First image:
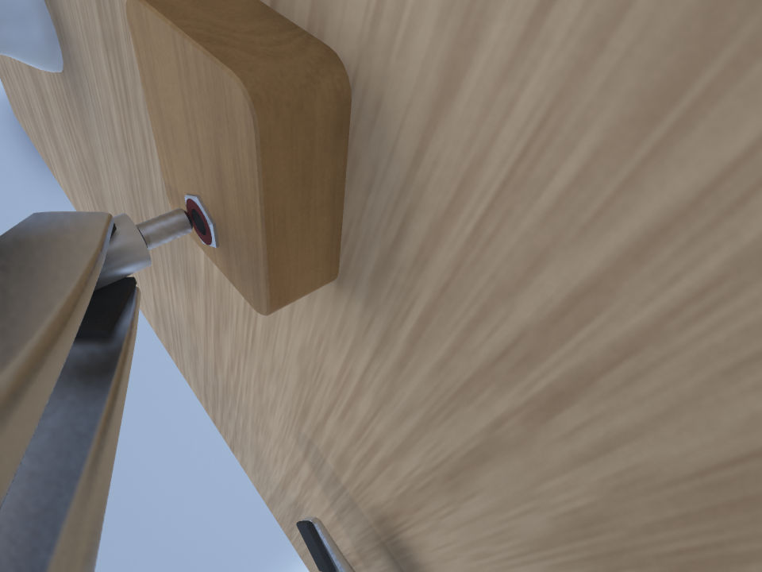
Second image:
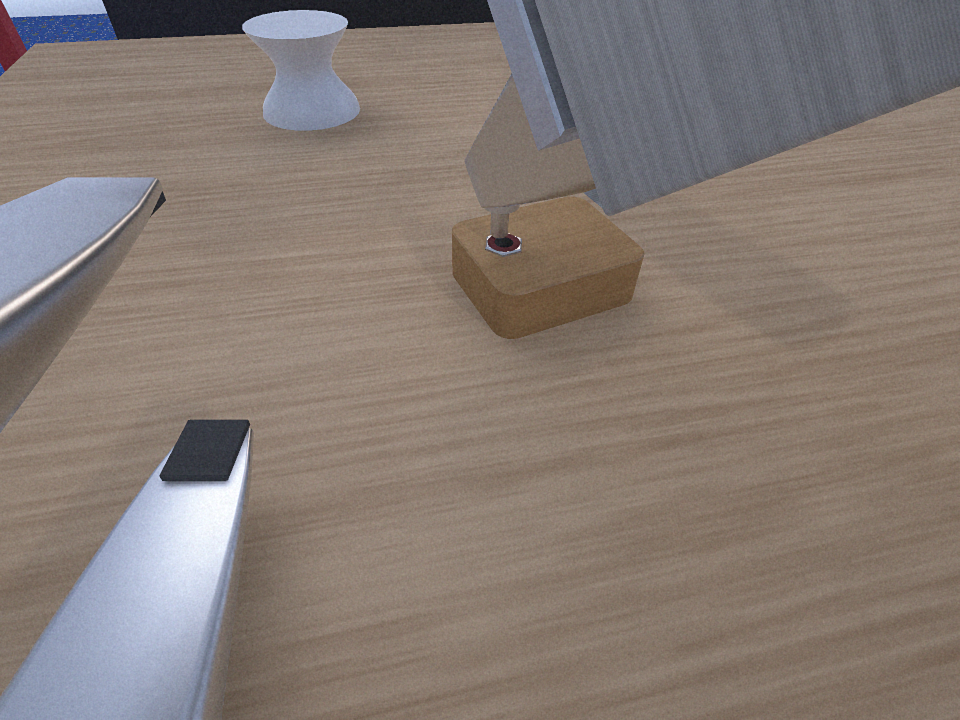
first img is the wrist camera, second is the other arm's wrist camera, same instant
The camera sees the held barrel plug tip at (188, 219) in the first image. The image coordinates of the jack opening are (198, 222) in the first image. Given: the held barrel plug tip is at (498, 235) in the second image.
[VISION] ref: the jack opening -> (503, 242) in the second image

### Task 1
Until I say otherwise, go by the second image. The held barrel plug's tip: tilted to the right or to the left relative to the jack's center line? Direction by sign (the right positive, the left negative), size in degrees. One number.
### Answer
0

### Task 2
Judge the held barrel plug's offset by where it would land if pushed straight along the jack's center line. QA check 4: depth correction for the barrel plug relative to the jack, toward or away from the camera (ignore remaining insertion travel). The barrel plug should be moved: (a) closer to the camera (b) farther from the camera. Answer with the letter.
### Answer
a

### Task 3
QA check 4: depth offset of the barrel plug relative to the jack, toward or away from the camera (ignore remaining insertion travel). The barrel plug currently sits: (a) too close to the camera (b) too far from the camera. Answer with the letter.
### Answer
b
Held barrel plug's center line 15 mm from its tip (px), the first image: (116, 248)
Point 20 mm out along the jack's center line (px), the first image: (100, 261)
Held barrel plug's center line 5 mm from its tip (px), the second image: (499, 221)
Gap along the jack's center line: 1 mm
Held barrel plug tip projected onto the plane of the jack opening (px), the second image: (498, 238)
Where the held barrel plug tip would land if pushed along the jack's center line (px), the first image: (193, 217)

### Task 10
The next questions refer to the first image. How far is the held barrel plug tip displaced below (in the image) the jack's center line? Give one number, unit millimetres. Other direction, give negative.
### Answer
-1
